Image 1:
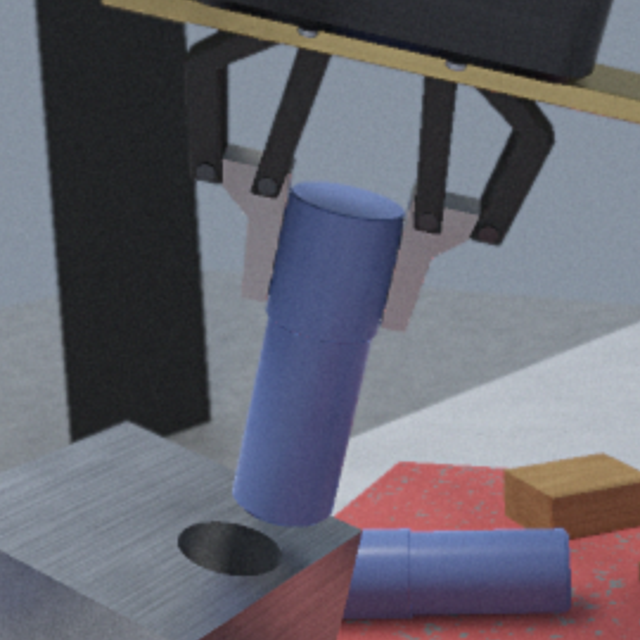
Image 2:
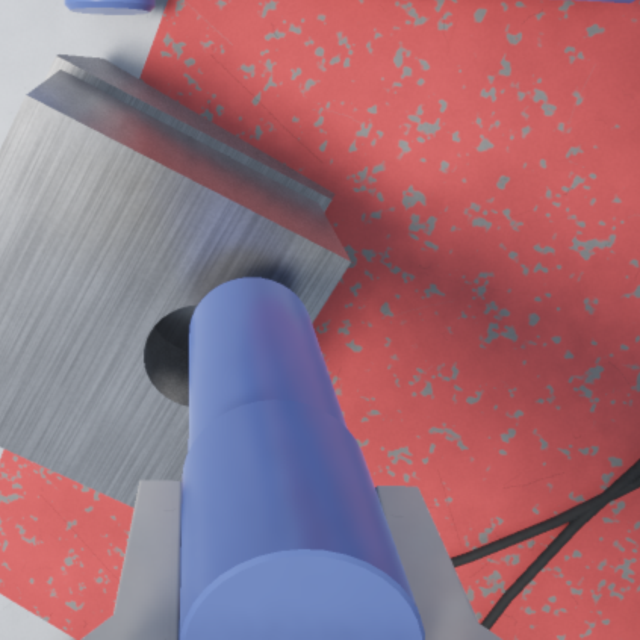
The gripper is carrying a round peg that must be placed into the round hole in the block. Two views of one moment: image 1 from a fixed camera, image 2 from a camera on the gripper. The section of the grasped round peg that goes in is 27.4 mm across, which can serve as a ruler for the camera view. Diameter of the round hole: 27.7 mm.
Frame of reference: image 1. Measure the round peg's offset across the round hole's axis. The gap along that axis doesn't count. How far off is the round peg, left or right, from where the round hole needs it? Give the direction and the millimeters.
11.0 mm right
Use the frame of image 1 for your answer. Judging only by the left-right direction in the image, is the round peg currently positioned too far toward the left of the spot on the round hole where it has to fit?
No
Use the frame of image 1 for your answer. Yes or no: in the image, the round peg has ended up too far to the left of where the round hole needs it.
No
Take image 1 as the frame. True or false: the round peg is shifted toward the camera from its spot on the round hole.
False
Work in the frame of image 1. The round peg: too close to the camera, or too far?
Too far
